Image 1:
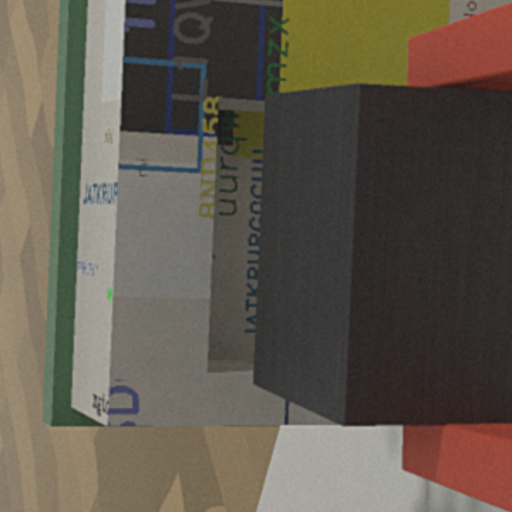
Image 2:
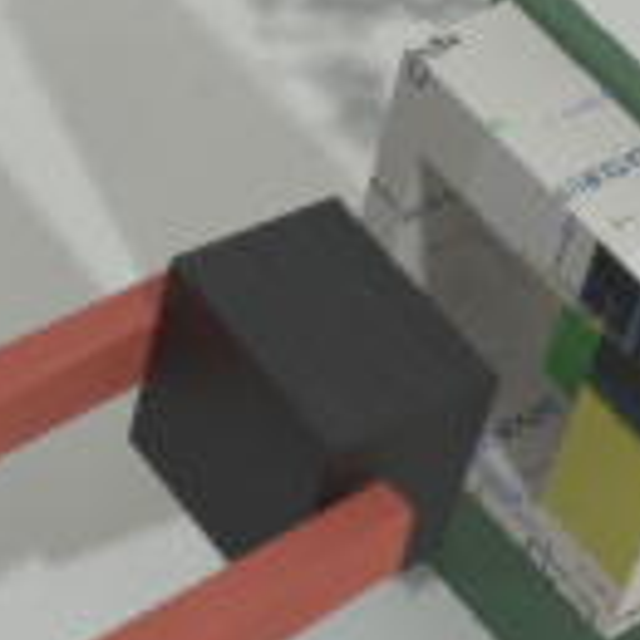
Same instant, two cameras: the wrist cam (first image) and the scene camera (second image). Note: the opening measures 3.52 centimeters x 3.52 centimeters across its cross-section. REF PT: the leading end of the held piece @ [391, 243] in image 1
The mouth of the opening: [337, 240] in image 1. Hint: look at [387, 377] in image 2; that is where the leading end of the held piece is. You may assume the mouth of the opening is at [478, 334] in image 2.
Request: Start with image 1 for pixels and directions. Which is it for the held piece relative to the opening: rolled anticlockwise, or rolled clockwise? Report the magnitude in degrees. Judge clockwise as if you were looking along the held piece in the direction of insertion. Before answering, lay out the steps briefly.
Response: Across its leading end, its midline runs from [385, 383] to [398, 101]
Matched to the opening, that would run from [383, 383] to [400, 101]
So it's rolled about 1° anticlockwise
Answer: 1° anticlockwise
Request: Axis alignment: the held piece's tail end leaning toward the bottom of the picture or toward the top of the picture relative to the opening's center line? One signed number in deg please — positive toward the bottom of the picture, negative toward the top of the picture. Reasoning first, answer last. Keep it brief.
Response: Leading end at [391, 243]
20 mm back along its center line: [478, 255]
If it were straight, that would be at [487, 248]
The difference has a component of 7.2 px toward the bottom of the picture
At about 9.41 px/mm, that's 7.2 / 9.41 = 0.8 mm
Its tail end leans asin(0.8 / 20) = 2° that way, so its leading end points toward the top of the picture
Answer: 2
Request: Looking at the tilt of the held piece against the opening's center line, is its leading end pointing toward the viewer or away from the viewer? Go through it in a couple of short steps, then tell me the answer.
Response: If it were straight, the held piece would be seen about 30° from end-on
It's seen about 27° from end-on
Its tail end leans 30 - 27 = 3° toward the viewer, so its leading end points away from the viewer
Answer: Away
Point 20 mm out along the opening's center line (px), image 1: [416, 244]
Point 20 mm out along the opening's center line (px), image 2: [354, 395]
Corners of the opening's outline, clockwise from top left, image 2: [419, 151], [600, 337], [536, 512], [369, 331]
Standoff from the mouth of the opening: 14.8 mm
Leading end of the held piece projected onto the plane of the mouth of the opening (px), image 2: [479, 332]
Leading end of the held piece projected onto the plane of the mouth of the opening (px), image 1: [334, 240]
